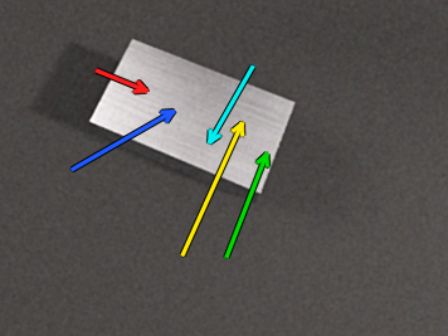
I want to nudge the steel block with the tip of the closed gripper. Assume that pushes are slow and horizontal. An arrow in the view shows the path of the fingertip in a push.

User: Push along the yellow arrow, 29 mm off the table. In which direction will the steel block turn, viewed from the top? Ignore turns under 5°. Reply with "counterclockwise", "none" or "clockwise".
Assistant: counterclockwise
